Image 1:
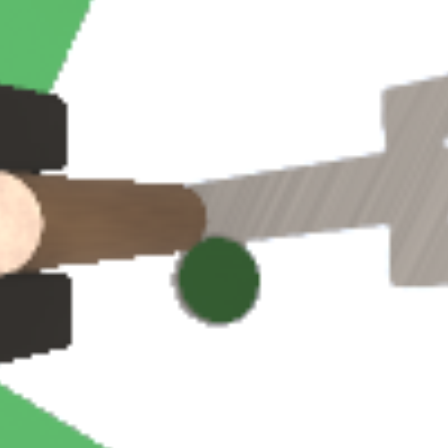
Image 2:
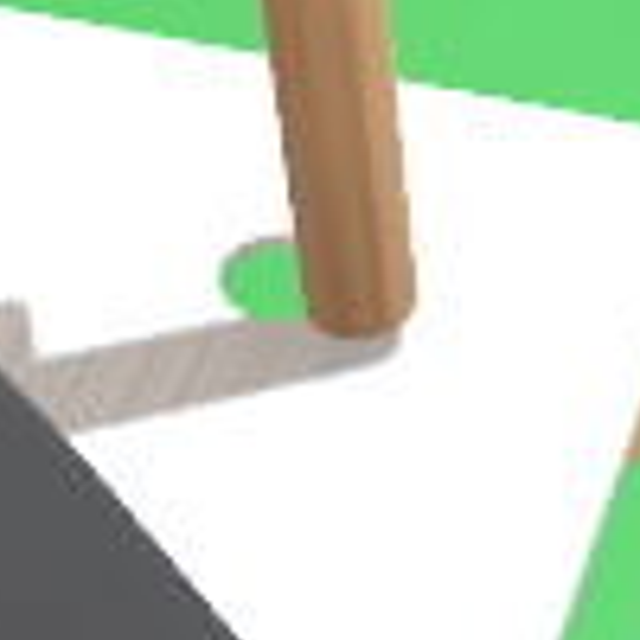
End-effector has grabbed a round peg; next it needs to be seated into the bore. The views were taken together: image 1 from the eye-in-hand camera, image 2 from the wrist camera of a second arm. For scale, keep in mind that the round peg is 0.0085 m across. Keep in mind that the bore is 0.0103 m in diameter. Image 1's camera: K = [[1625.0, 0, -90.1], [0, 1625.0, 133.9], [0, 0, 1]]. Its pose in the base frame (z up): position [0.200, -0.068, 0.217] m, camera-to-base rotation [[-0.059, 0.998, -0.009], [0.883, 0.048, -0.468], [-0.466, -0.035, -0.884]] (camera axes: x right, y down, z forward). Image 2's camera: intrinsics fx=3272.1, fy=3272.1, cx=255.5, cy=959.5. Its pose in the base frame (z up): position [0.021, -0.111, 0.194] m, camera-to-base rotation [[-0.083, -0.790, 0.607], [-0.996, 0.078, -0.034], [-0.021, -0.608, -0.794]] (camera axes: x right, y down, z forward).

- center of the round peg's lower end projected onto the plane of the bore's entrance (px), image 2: (361, 329)
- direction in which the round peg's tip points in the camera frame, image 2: [0.12, 0.59, 0.80]
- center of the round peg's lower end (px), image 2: (361, 299)
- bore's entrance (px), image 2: (287, 271)
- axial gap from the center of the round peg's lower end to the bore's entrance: 2.9 mm
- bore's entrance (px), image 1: (215, 280)

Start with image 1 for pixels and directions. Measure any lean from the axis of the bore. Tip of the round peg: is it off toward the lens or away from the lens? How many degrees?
Away from the lens, 6°

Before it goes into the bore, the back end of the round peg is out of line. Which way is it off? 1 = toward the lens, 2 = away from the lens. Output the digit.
1
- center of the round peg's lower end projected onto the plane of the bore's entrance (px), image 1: (179, 218)
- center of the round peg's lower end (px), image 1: (171, 218)
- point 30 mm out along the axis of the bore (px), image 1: (127, 293)

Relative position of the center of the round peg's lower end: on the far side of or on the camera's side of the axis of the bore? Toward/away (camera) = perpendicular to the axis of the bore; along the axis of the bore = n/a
far side

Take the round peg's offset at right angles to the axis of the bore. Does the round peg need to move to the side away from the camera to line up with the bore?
No
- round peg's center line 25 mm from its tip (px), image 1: (117, 219)
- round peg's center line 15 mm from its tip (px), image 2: (341, 139)

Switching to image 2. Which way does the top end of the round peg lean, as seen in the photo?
Left
